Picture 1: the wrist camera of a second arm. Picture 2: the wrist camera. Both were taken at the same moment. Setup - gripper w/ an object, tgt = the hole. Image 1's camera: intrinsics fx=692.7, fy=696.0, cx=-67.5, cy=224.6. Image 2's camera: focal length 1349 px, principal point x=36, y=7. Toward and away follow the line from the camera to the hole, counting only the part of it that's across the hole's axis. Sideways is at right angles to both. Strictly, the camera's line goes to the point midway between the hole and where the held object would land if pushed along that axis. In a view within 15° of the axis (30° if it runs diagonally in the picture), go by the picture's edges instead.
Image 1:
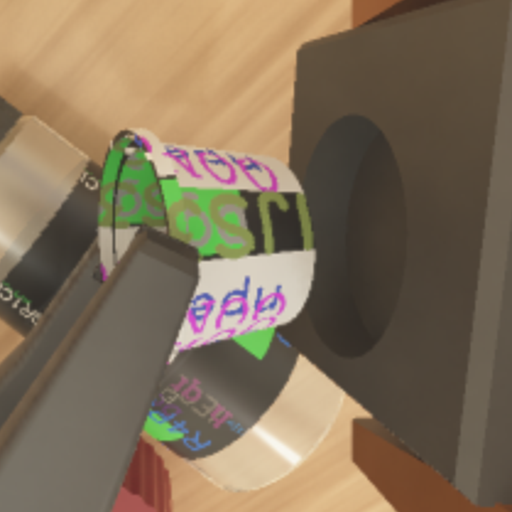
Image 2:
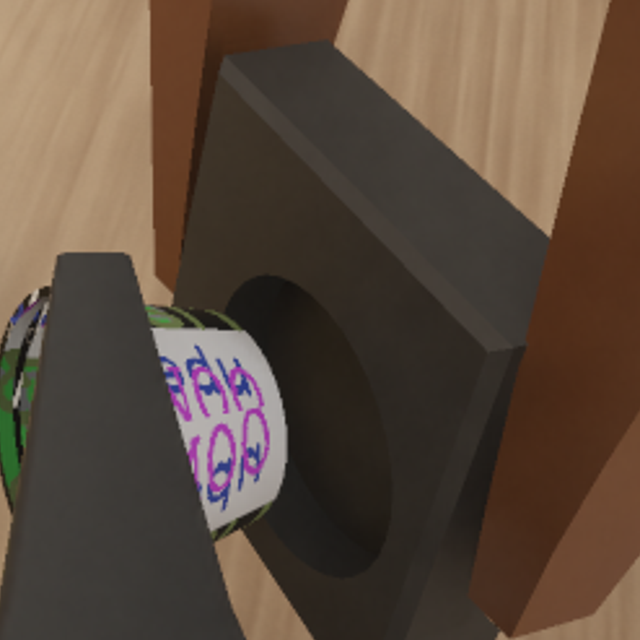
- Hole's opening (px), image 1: x=342, y=236
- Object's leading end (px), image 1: x=266, y=240
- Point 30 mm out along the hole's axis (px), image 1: x=119, y=231
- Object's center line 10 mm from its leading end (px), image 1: x=192, y=244
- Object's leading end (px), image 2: x=216, y=416
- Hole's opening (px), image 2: x=296, y=423
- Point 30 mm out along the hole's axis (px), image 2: x=53, y=493
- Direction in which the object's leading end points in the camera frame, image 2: [0.85, 0.00, 0.52]
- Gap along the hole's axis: 0.011 m
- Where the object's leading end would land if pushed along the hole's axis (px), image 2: x=304, y=391
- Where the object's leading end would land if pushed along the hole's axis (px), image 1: x=359, y=242
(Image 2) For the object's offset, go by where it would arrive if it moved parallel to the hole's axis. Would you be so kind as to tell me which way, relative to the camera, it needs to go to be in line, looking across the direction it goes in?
Away from the camera
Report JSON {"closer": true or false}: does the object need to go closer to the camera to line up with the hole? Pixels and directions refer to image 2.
{"closer": false}
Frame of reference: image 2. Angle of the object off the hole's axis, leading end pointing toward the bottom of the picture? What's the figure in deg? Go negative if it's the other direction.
3
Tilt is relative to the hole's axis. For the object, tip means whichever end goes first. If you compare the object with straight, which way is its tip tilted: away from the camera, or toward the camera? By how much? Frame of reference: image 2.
Away from the camera, 10 degrees
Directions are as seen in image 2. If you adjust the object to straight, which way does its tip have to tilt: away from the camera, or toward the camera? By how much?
Toward the camera, 10 degrees
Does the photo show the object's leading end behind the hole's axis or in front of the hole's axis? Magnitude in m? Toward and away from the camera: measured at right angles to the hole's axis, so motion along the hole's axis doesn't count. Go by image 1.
0.005 m in front
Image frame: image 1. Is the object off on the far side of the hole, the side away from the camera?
No
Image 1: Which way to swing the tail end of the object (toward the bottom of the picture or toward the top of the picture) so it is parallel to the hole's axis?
Up
